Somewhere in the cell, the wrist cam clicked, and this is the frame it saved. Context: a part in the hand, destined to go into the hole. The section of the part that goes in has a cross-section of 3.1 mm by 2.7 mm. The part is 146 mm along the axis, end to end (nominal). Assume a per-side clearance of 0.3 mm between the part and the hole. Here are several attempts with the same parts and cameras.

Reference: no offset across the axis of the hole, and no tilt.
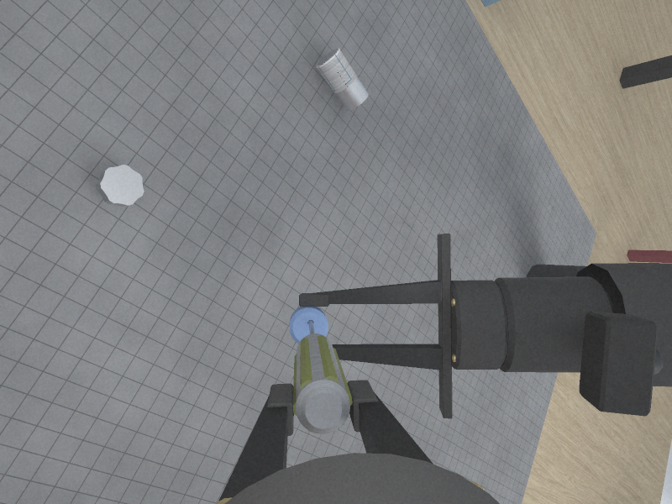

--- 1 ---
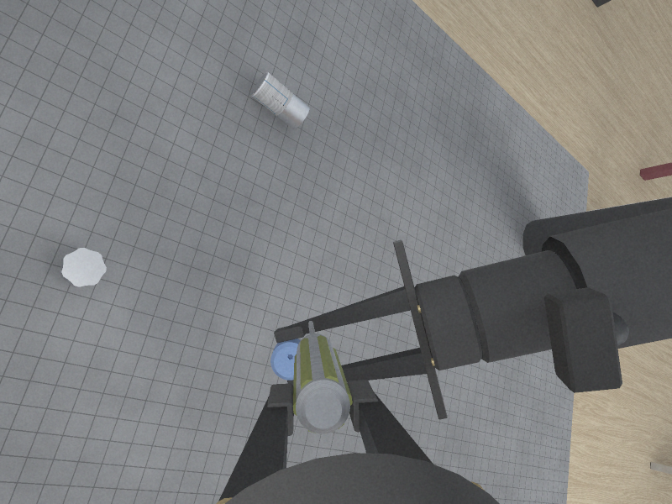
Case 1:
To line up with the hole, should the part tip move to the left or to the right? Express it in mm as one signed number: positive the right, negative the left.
-13.6
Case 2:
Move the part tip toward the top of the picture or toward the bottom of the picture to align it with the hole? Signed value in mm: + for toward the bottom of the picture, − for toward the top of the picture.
+23.7

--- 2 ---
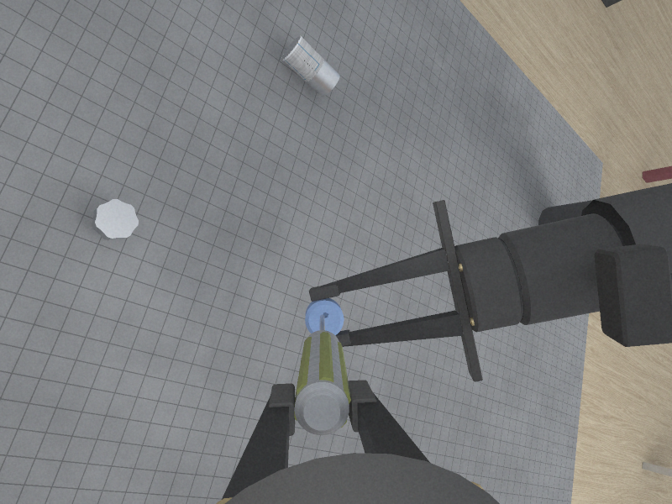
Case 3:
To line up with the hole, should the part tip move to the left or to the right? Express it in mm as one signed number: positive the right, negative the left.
+2.1
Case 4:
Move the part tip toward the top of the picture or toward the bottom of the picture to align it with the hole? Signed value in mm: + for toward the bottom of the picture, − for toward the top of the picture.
-0.5

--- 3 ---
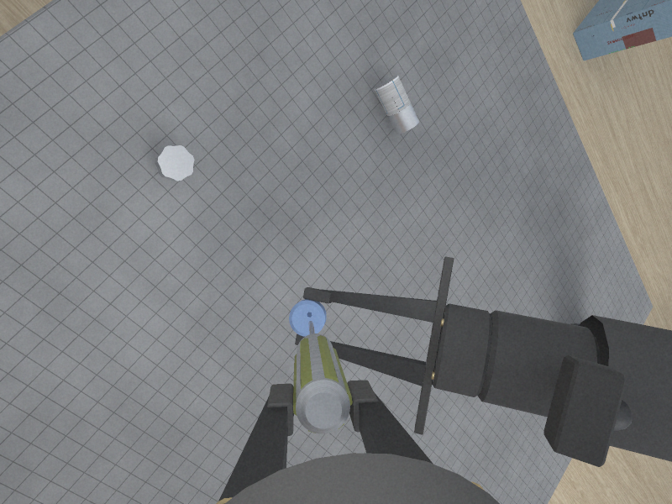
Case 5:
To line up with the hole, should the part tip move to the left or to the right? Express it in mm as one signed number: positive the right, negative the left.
-3.5
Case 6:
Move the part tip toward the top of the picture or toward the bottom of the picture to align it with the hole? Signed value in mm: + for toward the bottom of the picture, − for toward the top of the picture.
-2.5

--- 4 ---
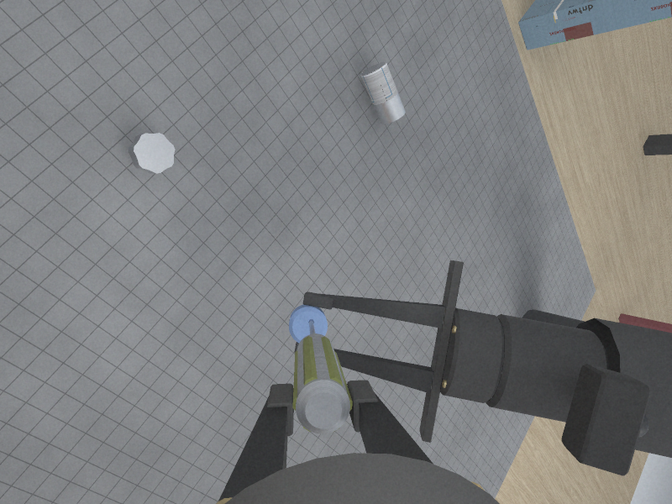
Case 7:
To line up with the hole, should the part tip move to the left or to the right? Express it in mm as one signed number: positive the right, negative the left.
0.0
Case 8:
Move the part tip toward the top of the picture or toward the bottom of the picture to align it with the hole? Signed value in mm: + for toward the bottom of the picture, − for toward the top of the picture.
0.0

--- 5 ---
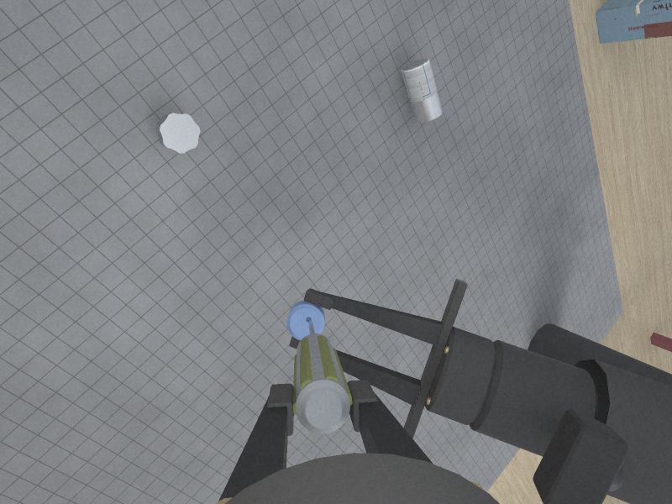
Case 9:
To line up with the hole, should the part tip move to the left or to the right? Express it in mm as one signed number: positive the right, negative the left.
-2.0
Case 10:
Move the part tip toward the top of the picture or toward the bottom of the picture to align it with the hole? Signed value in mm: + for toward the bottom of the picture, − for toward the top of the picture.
+0.2

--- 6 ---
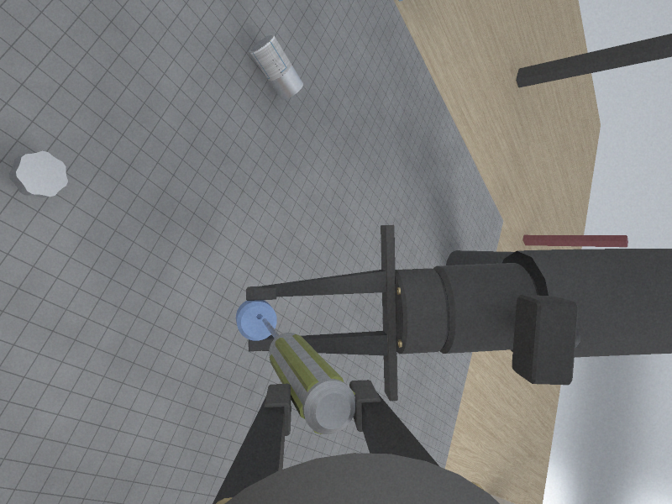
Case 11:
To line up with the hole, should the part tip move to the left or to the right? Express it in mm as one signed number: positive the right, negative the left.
-3.0
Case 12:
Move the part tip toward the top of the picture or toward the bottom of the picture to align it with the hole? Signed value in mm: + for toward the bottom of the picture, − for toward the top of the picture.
-2.1

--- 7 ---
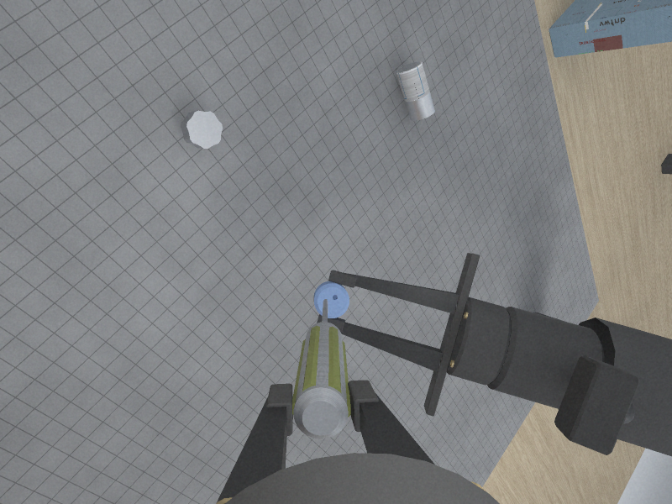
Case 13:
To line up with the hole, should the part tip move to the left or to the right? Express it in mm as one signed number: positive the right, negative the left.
+7.9
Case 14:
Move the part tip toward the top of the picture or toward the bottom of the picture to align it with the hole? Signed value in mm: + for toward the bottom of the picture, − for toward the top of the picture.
+2.6
